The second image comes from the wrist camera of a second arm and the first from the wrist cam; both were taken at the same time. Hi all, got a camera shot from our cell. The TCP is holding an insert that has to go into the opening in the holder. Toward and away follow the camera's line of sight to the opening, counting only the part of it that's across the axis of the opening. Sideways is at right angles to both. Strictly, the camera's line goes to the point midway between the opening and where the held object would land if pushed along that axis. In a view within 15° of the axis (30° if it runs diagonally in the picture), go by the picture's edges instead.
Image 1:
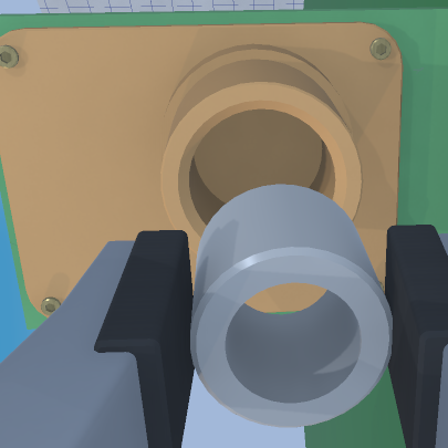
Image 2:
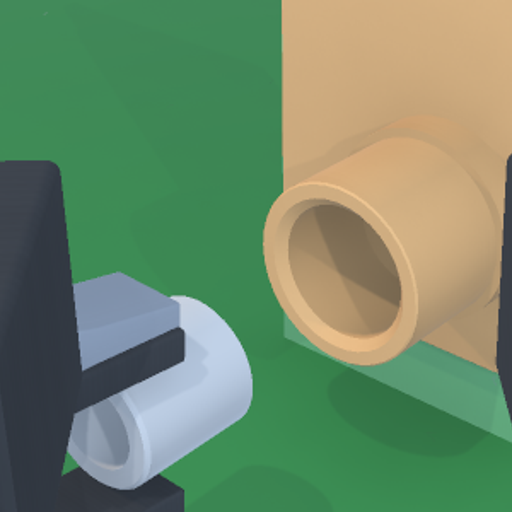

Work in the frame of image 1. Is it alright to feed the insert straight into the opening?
Yes. It's lined up and straight, so slide it straight in.
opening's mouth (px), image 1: (263, 185)
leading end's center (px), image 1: (281, 264)
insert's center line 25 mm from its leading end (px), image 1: (293, 342)
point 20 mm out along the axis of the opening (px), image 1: (268, 220)
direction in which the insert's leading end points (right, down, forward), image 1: [-0.12, -0.44, 0.89]
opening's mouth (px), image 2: (336, 276)
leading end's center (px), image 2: (200, 360)
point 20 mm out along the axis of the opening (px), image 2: (268, 317)
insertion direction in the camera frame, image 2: [0.62, -0.40, 0.67]
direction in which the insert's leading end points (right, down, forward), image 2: [0.62, -0.40, 0.67]
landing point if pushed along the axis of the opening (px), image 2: (333, 279)
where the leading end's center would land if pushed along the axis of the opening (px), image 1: (268, 190)
